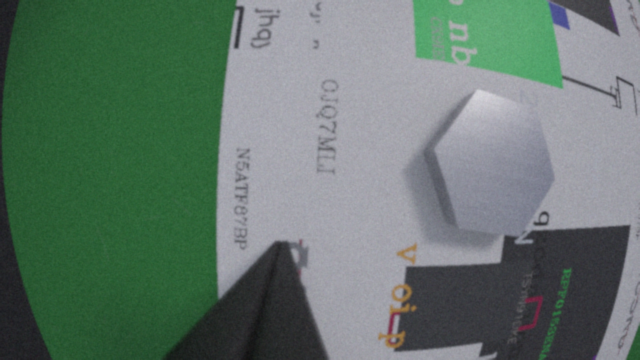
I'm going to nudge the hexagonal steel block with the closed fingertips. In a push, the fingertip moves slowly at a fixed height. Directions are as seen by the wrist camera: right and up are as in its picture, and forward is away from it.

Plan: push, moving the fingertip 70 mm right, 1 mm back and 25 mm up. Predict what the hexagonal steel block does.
It slides along with almost no turn.

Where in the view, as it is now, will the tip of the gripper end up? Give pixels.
(457, 181)

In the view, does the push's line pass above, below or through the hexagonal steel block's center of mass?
Through it

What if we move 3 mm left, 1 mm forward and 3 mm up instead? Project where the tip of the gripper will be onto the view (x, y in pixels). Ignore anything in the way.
(273, 239)

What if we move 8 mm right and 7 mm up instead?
(304, 230)

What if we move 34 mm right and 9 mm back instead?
(375, 252)
